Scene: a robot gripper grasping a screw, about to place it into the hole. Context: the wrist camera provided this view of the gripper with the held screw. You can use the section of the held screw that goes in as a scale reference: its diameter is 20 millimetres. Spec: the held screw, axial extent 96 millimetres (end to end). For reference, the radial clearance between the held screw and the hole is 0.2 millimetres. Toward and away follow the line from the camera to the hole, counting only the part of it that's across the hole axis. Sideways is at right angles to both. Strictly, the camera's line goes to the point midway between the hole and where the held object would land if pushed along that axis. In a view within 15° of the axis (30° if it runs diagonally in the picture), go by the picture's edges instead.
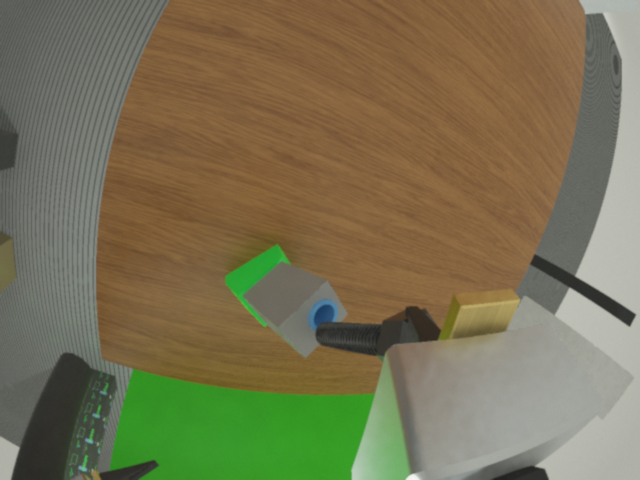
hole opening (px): (324, 316)
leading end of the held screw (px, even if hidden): (325, 333)
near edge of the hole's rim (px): (316, 311)
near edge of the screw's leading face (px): (316, 329)
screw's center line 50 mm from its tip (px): (366, 338)
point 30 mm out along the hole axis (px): (349, 330)
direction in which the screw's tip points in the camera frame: [-0.49, 0.23, 0.84]
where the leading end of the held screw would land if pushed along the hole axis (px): (320, 330)
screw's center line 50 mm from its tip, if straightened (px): (372, 362)
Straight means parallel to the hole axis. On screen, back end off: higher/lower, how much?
Higher, 13°
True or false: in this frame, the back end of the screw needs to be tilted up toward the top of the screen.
False
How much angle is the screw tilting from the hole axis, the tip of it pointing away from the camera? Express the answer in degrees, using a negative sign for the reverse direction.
+17
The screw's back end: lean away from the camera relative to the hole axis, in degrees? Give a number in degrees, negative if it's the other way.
-17
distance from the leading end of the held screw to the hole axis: 12 mm
